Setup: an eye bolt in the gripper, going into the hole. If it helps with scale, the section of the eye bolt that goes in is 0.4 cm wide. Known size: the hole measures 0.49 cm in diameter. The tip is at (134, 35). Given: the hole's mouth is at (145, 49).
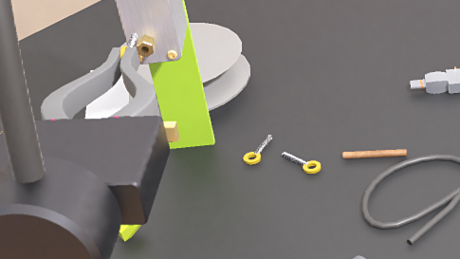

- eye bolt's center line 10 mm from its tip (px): (131, 42)
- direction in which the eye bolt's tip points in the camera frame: [0.02, -0.59, 0.81]
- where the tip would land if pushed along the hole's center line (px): (134, 35)
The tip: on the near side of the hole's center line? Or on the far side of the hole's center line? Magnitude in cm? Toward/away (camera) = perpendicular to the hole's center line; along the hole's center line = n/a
near side, 0.78 cm
